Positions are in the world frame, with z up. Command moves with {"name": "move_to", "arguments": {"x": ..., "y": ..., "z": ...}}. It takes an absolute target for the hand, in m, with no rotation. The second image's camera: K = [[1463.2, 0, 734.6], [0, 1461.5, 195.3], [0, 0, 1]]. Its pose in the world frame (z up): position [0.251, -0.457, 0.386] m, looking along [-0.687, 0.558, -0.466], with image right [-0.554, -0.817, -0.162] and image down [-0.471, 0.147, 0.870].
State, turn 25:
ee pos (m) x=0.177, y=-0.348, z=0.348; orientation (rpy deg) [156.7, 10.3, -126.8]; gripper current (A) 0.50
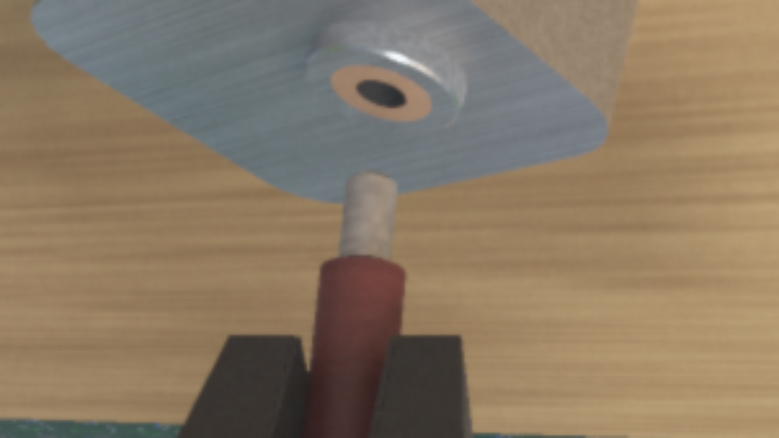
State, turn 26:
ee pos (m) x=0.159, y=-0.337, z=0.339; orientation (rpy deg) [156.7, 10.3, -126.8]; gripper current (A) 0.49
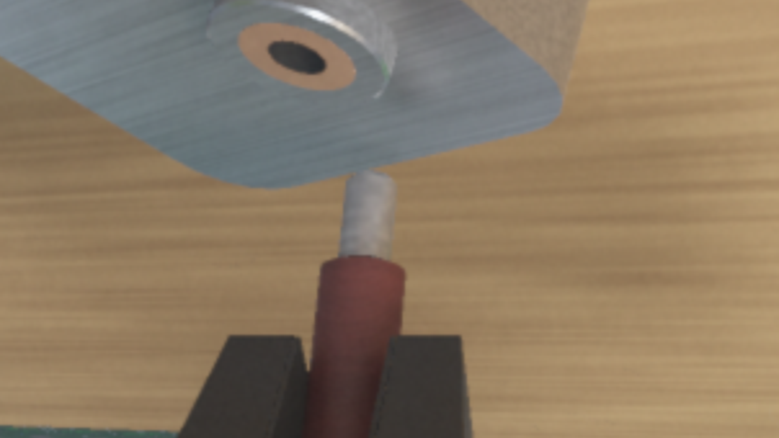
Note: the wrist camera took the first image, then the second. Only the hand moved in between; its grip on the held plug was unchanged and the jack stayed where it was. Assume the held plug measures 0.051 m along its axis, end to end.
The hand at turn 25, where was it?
x=0.177, y=-0.348, z=0.348
